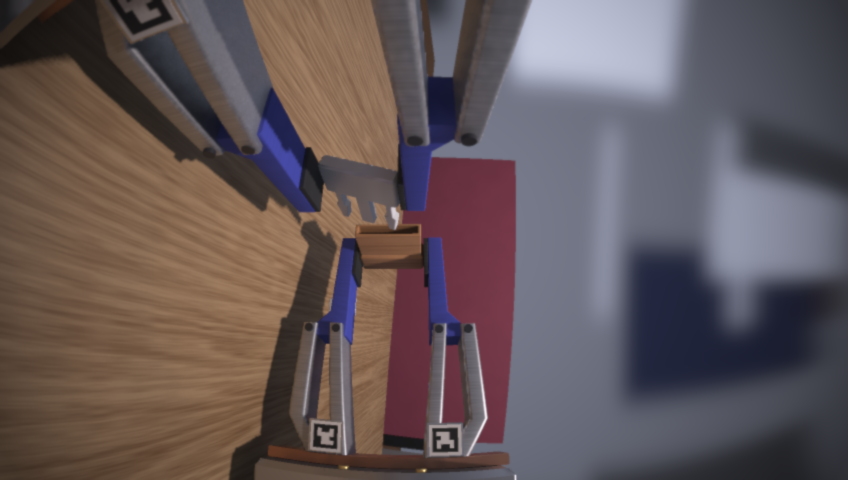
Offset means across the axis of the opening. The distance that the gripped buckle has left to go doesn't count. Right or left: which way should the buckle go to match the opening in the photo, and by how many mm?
Right, 8 mm
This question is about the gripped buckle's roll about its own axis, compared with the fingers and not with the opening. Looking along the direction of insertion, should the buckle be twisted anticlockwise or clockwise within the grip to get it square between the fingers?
anticlockwise
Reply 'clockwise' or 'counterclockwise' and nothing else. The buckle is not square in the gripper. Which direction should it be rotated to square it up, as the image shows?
counterclockwise
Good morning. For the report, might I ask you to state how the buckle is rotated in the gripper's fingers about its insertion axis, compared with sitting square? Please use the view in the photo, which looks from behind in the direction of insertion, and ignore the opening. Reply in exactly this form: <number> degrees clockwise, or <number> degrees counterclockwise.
18.4 degrees clockwise
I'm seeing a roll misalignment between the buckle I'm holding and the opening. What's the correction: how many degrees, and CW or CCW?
18.4° CCW
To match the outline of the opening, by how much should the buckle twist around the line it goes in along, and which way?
Anticlockwise, 18.4°.
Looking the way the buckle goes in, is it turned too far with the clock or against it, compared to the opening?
With it
